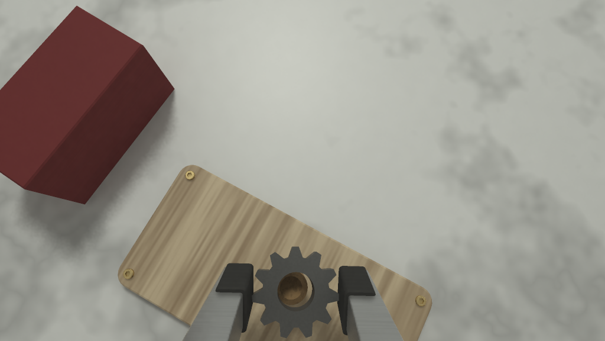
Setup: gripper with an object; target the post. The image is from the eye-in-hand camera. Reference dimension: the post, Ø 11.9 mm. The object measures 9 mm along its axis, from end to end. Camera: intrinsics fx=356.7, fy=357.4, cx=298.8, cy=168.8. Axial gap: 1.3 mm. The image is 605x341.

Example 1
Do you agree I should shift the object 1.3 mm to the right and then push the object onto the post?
No. That move goes the wrong way. Swing the object's rear end 3° to the left, pivoting on its leading end. Shift the object 1.3 mm to the left. Then slide it straight on.

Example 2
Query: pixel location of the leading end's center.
(294, 288)

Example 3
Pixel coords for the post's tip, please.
(291, 287)

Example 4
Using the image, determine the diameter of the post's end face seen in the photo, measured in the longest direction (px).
24

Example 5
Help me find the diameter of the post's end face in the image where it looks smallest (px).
22

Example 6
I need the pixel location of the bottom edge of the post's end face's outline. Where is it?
(290, 299)

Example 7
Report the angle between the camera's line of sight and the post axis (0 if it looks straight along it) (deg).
5

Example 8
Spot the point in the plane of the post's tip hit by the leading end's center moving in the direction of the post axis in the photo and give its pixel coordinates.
(294, 288)

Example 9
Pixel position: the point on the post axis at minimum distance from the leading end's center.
(291, 288)
